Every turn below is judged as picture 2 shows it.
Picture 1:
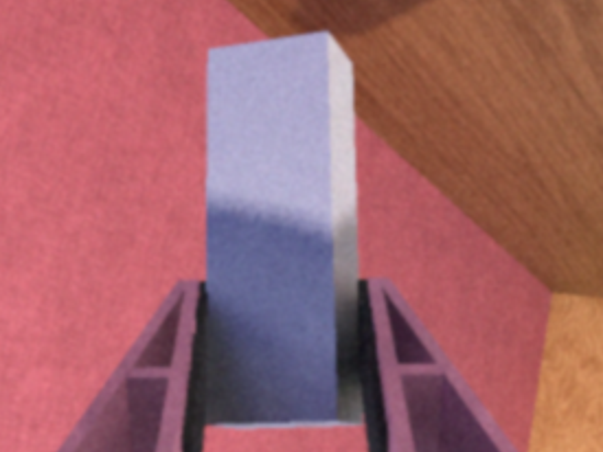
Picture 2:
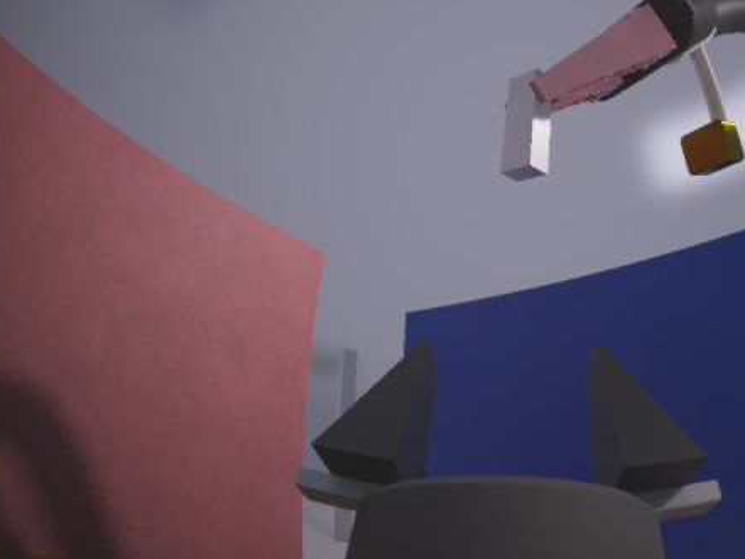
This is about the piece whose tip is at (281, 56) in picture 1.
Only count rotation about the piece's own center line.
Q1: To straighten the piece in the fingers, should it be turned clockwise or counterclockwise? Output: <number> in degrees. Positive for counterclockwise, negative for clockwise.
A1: 19
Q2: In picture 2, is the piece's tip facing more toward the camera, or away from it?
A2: Toward
